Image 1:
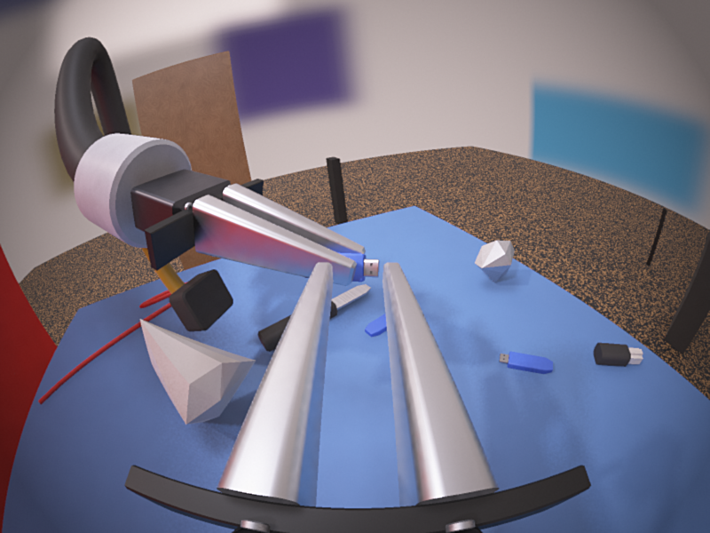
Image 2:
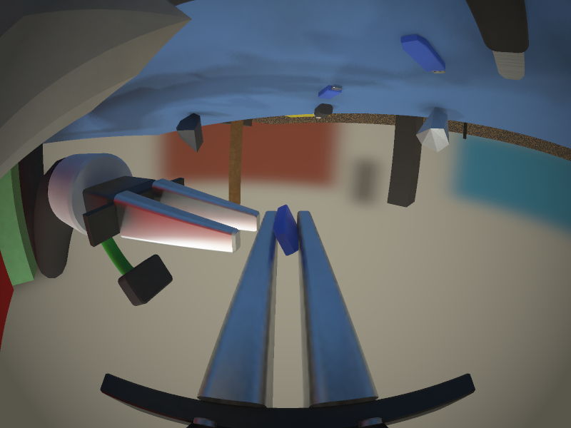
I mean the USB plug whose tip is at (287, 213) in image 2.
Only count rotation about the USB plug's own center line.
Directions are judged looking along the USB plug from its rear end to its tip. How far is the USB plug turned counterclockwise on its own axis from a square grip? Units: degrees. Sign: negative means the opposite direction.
26
